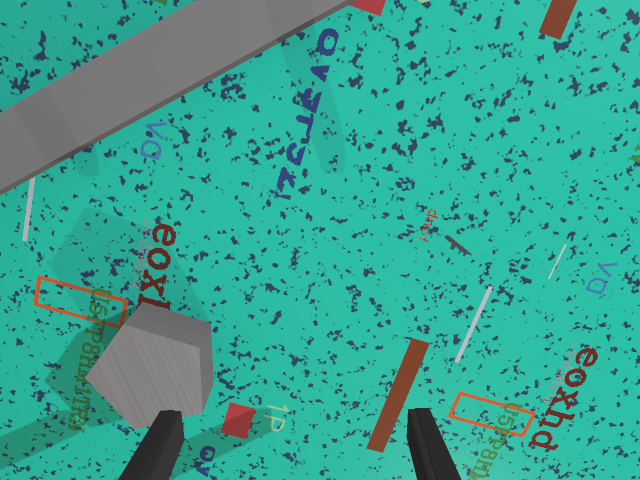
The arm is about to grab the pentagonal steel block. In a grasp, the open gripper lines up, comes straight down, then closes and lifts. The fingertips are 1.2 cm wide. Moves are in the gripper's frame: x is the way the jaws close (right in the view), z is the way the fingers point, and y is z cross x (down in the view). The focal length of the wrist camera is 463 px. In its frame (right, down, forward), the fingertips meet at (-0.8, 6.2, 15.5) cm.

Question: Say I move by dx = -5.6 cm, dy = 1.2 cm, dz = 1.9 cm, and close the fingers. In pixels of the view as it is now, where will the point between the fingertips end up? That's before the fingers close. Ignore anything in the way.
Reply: (152, 418)

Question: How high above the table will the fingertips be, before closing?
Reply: 2.1 cm

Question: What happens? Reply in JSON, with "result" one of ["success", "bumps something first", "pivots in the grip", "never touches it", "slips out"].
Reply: {"result": "never touches it"}

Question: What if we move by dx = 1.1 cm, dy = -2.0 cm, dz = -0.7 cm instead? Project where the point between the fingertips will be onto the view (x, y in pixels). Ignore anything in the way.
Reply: (327, 384)

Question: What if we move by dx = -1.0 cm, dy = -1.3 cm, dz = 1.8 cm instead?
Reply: (268, 361)

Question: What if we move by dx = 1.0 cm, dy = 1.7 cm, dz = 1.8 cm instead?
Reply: (325, 428)

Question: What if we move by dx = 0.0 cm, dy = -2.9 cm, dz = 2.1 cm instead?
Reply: (295, 316)
